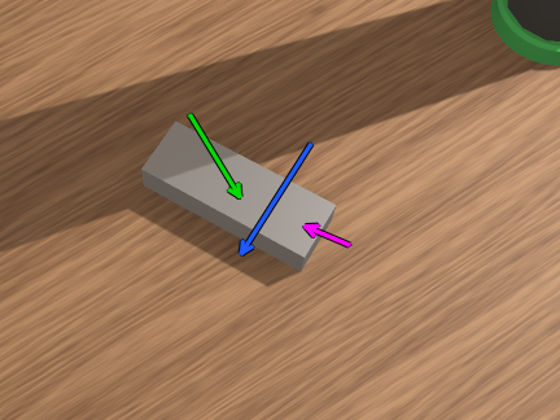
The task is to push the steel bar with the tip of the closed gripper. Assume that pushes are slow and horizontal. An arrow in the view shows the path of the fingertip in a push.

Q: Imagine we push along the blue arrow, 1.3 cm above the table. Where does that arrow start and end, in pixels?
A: From (310, 144) to (241, 252)

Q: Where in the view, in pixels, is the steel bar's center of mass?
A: (237, 195)

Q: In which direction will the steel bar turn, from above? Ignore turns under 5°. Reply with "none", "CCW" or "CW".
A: CW
